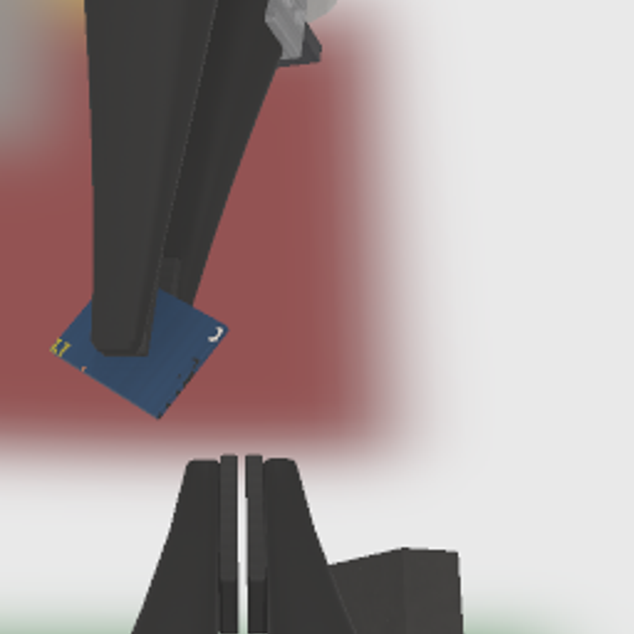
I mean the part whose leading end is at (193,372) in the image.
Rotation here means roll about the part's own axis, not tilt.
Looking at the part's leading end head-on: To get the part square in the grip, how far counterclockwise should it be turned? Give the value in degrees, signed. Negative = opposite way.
14.0
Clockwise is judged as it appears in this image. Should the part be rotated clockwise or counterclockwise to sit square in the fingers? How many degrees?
Counterclockwise, 14.0°
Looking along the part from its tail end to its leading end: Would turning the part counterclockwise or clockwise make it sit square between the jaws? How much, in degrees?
Clockwise, 14.0°
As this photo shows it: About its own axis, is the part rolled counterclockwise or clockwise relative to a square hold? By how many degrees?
Clockwise, 14.0°
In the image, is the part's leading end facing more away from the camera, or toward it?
Toward
